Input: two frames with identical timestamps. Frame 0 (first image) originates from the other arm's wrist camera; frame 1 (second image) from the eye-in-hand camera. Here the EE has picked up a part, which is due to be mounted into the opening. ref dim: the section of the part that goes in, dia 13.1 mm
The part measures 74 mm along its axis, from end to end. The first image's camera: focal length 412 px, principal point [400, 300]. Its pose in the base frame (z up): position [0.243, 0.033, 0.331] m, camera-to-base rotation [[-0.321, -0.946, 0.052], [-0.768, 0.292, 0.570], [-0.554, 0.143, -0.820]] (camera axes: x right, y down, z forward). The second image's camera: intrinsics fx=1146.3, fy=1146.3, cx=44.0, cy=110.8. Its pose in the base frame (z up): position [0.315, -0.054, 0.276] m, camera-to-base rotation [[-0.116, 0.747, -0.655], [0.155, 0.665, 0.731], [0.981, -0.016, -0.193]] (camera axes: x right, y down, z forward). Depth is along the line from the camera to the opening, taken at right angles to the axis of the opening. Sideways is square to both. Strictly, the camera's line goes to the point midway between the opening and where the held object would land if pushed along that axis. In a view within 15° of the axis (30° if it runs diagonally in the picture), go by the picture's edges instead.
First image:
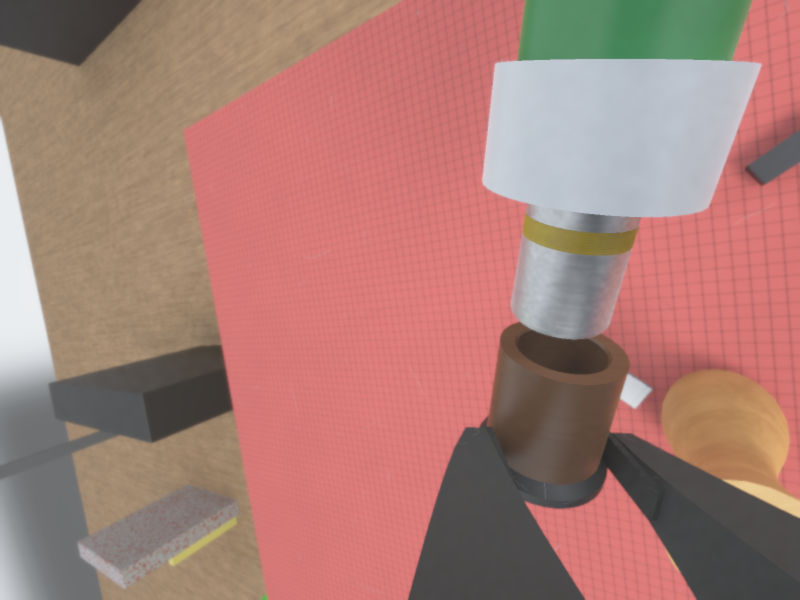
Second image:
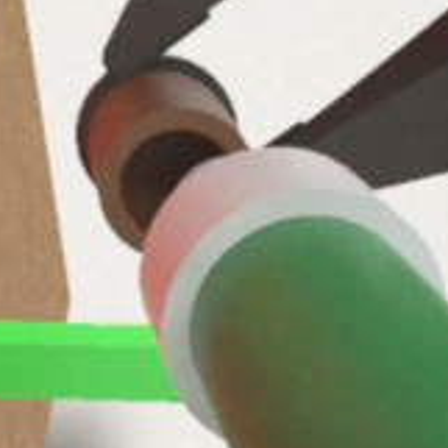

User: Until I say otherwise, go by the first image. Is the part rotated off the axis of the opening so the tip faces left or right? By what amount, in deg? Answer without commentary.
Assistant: Left, 1°

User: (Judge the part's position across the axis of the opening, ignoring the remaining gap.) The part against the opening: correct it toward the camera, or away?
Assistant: away

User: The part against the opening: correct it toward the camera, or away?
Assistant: away

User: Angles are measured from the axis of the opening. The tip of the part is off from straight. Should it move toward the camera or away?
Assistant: toward

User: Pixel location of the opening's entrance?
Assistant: [562, 347]

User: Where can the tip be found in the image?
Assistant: [557, 314]

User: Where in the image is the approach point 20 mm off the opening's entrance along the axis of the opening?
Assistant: [590, 220]

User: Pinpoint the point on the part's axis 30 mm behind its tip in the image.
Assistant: [613, 70]

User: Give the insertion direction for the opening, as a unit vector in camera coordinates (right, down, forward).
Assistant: [-0.03, 0.91, 0.42]

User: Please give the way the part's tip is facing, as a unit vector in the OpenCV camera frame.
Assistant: [-0.02, 0.88, 0.47]

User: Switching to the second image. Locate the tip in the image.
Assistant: [226, 211]

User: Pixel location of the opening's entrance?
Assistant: [178, 186]

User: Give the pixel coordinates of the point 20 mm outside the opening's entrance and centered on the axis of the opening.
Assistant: [205, 251]

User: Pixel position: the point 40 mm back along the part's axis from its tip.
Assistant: [340, 379]

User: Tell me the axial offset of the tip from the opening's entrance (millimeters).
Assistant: 7.3 mm

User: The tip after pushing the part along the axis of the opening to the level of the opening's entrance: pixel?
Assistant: [215, 189]

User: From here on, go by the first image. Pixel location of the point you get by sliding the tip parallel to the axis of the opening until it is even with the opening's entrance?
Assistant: [548, 358]

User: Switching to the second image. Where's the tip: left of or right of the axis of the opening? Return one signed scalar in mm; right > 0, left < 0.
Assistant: +3.8

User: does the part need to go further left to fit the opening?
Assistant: yes
